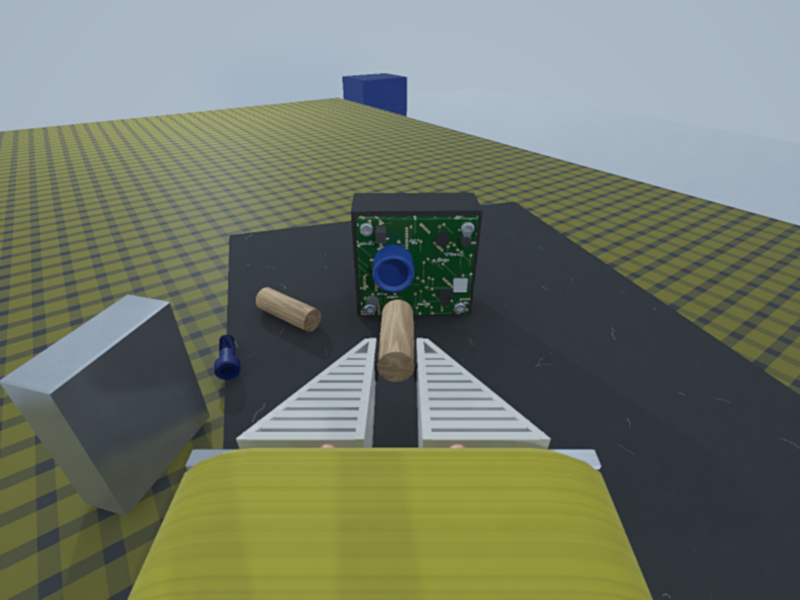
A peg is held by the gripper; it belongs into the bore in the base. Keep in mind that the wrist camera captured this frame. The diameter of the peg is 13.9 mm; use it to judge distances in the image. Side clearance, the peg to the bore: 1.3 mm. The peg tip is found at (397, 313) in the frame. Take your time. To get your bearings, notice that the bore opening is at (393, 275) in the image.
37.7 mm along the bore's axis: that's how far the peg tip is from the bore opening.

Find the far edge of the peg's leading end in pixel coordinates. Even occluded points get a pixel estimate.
(398, 326)
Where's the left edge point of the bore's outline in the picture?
(378, 275)
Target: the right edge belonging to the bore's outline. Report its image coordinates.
(408, 274)
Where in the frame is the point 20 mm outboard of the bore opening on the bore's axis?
(394, 295)
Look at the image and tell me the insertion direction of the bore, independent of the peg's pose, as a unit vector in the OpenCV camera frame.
[-0.03, -0.56, 0.83]
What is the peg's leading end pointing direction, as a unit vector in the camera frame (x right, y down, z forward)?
[0.01, -0.47, 0.88]
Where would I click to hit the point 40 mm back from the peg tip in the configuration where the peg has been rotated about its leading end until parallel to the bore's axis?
(400, 373)
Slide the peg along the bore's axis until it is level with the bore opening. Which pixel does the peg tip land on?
(396, 272)
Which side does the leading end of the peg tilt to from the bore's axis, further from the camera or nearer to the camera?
Further
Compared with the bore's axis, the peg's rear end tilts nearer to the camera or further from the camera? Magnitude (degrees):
Nearer, 6°
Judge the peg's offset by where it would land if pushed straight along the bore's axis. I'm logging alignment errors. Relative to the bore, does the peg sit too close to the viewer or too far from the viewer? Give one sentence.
It sits too close to the viewer.
